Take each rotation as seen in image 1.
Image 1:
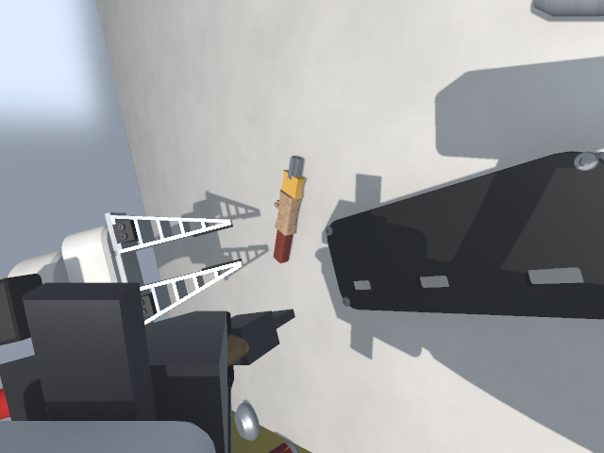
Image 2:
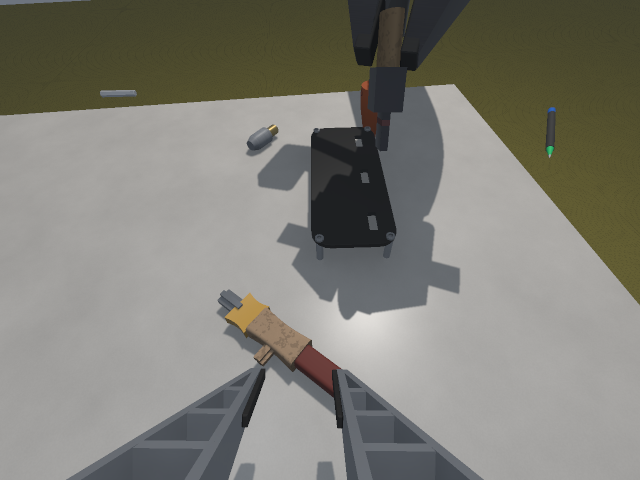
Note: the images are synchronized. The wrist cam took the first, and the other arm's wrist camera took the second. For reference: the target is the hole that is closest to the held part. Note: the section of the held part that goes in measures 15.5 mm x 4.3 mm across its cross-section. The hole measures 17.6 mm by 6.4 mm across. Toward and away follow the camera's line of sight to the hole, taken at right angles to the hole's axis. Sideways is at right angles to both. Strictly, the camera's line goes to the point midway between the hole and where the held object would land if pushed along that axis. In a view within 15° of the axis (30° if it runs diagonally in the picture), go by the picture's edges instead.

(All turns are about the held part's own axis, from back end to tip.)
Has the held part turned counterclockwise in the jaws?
yes
